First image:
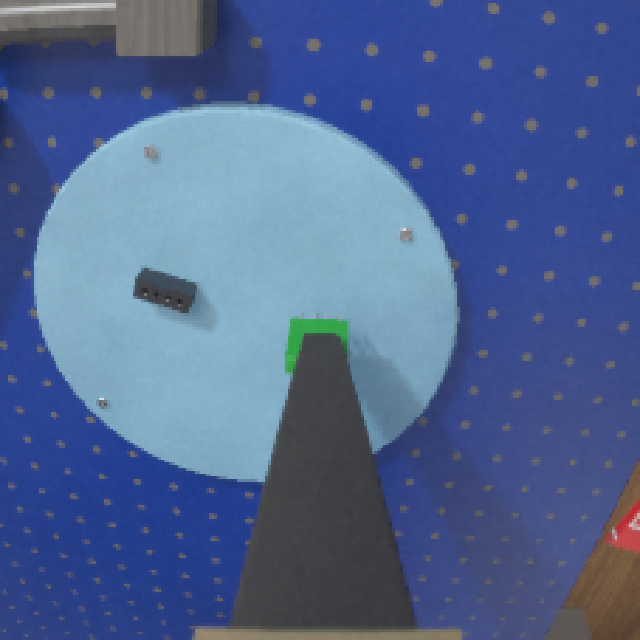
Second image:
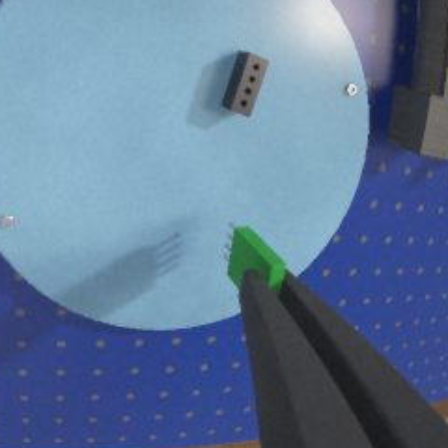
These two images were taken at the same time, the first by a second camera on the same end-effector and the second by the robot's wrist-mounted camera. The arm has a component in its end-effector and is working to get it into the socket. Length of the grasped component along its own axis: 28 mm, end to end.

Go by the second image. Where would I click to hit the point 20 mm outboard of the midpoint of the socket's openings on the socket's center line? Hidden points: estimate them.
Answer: (287, 97)

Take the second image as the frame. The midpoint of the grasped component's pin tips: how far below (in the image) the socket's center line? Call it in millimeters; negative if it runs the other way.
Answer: 44.8

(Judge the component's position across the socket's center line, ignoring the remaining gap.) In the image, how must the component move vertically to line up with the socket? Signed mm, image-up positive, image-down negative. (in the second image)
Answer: +44.8 mm

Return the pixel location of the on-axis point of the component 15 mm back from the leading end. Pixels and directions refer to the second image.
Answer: (250, 265)

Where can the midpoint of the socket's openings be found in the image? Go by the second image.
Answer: (250, 85)

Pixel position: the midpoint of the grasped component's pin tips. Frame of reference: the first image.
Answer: (320, 315)

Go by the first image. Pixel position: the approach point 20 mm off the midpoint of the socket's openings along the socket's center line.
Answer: (141, 335)

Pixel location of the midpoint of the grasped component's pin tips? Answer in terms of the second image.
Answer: (227, 239)

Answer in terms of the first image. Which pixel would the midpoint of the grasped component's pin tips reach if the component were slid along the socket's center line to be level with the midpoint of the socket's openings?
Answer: (321, 312)

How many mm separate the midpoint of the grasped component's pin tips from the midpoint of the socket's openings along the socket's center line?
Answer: 1.3 mm

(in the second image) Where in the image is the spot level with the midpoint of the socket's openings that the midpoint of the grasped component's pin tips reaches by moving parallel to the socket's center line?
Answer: (226, 237)

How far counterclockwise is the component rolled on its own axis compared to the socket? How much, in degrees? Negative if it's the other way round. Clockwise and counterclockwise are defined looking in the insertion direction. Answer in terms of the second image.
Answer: 18

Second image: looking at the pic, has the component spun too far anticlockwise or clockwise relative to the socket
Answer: anticlockwise

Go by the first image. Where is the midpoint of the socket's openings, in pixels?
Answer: (161, 296)

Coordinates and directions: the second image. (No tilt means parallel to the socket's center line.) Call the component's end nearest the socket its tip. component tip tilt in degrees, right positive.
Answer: -5

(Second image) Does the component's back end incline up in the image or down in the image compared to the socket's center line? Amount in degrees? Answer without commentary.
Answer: 1° down

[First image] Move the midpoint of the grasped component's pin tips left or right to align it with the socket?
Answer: left

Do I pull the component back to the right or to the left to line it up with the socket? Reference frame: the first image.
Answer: left
